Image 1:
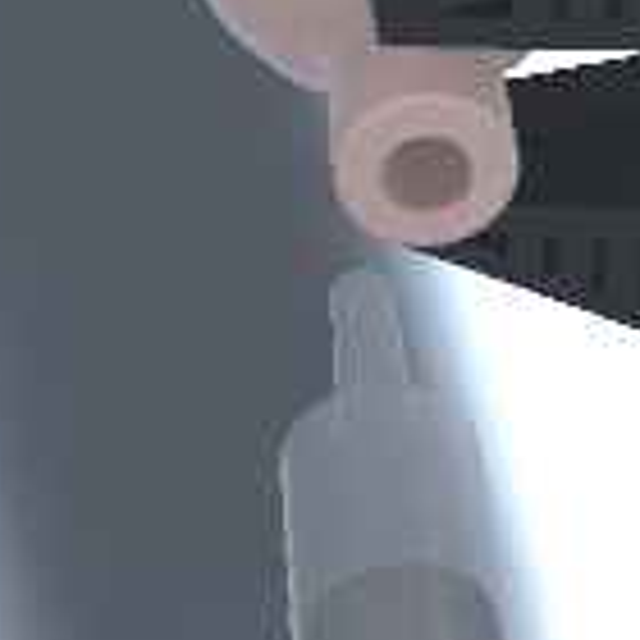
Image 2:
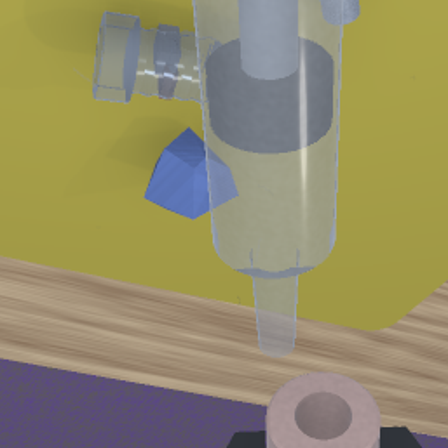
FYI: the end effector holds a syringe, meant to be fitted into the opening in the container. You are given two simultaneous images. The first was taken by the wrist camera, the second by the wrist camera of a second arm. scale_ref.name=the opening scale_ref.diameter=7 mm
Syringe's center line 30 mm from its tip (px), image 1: [396, 589]
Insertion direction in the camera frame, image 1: [-0.04, -0.58, 0.81]
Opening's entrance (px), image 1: [426, 174]
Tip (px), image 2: [276, 343]
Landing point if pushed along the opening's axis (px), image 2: [277, 381]
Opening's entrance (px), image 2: [323, 415]
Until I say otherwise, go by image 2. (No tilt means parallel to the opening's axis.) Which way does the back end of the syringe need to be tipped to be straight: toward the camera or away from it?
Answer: The back end needs to be tipped away from the camera.
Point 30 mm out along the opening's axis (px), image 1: [457, 444]
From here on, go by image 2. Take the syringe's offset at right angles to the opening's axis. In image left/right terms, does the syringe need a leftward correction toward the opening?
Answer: No
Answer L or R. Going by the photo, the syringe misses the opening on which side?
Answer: L
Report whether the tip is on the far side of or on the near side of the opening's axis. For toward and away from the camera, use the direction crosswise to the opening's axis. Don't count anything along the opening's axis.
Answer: Far side
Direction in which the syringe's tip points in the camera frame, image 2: [0.01, 0.81, 0.59]
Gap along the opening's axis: 7.1 mm
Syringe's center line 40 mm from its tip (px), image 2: [269, 62]
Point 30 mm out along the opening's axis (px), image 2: [327, 227]
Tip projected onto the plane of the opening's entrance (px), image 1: [357, 235]
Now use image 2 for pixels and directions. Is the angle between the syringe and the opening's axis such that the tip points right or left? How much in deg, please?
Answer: 0.0°
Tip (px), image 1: [361, 293]
